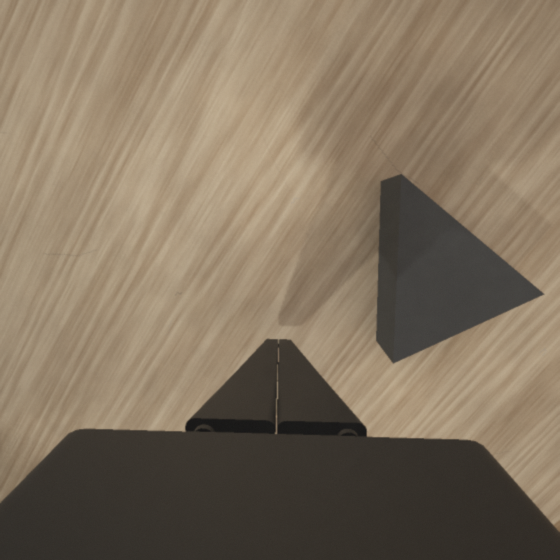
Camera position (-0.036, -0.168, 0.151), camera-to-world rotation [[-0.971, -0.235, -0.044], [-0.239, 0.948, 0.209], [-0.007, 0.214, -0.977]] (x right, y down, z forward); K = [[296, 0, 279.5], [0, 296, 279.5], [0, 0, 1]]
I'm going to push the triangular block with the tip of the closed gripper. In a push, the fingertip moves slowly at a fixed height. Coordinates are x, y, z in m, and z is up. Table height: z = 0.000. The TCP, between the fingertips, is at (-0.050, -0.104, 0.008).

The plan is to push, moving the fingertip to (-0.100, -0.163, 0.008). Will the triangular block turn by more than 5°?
Yes

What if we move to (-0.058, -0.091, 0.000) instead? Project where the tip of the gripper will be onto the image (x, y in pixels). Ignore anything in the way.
(286, 361)
